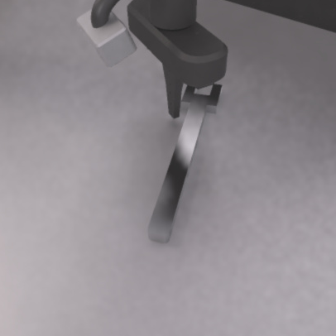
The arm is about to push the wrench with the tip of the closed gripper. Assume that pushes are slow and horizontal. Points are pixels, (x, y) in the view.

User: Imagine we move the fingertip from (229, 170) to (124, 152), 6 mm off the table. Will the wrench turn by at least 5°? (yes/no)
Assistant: yes
